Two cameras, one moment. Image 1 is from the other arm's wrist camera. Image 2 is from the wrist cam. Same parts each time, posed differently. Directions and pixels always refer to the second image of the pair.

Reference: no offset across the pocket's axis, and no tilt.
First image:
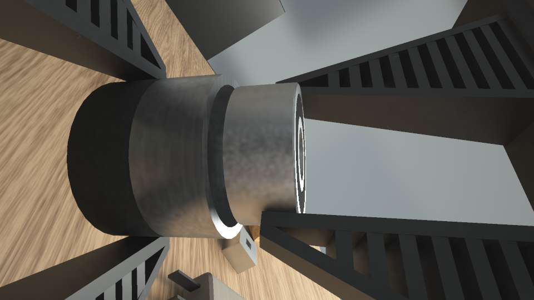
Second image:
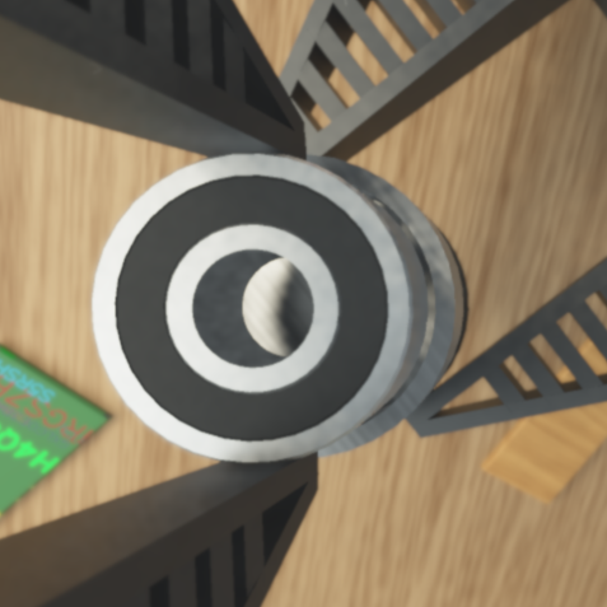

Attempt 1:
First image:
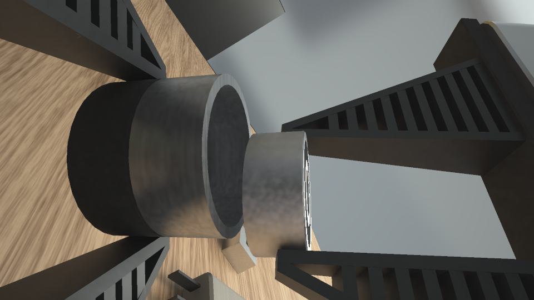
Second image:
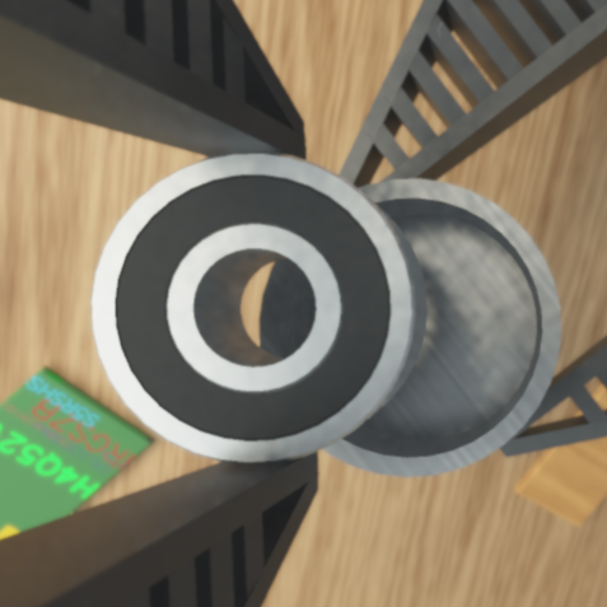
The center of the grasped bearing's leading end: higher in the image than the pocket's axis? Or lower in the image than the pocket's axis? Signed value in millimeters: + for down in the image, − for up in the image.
-2.0

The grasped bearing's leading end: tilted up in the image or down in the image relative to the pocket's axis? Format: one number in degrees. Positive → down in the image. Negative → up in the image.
-1.0

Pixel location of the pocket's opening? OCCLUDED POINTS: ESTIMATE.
(412, 327)

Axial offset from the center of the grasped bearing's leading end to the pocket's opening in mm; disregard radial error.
3.0 mm
